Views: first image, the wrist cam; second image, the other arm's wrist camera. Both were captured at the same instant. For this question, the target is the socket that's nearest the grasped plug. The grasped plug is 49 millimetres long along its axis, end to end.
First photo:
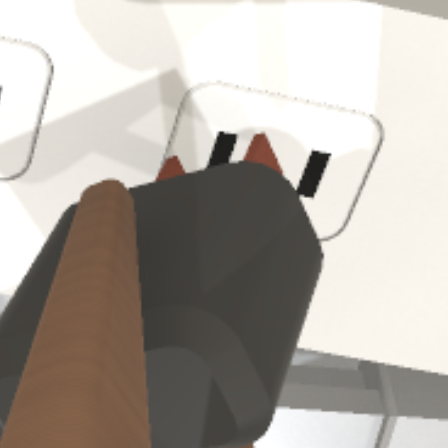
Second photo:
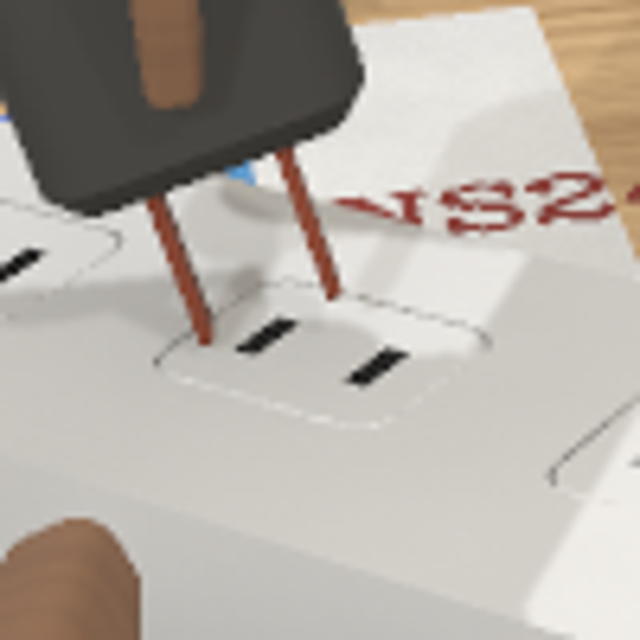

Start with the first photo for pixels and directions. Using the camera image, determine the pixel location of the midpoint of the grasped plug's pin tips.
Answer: (225, 163)
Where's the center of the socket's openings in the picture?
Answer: (266, 165)
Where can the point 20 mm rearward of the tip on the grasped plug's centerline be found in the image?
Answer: (184, 251)
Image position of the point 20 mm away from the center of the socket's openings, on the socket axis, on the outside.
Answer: (281, 260)
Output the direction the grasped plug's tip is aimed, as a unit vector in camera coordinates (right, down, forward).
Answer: [0.31, -0.54, 0.78]
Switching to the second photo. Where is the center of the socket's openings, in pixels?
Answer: (321, 351)
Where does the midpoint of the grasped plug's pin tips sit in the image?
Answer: (271, 312)
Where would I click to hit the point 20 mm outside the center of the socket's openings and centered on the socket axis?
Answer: (306, 154)
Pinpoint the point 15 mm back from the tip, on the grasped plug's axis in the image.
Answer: (216, 166)
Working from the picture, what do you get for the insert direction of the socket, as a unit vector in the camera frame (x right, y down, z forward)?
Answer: [0.07, 0.80, 0.60]
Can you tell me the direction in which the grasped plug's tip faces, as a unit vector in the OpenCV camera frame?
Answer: [0.34, 0.83, 0.44]
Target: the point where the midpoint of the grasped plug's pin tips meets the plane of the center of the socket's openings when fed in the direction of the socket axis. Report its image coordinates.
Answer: (273, 335)
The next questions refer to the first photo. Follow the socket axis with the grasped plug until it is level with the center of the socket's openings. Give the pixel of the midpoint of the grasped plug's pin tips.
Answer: (224, 153)
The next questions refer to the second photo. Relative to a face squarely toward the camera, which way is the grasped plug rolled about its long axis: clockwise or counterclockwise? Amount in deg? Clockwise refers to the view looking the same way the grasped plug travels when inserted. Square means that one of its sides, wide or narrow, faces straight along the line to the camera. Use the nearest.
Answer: 4° clockwise
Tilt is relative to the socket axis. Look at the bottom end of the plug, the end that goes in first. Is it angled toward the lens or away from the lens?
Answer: toward
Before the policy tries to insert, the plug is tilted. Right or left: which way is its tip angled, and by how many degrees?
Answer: Right, 15 degrees
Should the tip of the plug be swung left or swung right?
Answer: It should be swung left.
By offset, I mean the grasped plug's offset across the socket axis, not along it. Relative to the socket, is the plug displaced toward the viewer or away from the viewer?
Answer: Away from the viewer
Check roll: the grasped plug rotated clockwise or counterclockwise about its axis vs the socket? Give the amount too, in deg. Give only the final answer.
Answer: 40° counterclockwise
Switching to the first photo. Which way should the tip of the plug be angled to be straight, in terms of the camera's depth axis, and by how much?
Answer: Toward the camera, 5°
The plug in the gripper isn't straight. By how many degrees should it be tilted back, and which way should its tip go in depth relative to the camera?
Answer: 5°, tip toward the camera
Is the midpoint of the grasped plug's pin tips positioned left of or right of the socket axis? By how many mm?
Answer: 5.4 mm left
